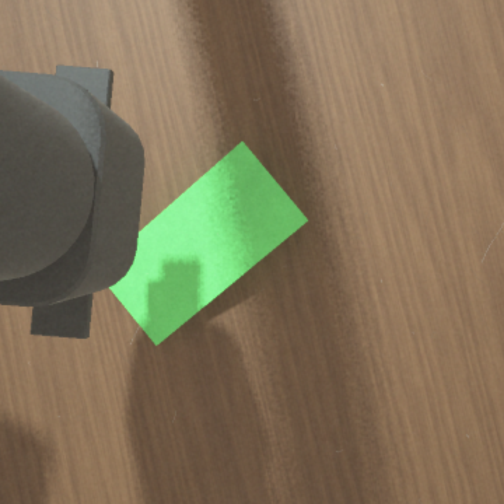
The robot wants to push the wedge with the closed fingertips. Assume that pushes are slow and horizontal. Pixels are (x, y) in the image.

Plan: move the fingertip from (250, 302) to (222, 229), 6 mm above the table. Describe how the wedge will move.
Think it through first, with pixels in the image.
In the image, it goes mostly up.
The center of mass is at (219, 229).
The push's line passes through the center of mass.
Pushing up, through the center of mass, slides it with almost no turn.
Answer: It slides along with almost no turn.
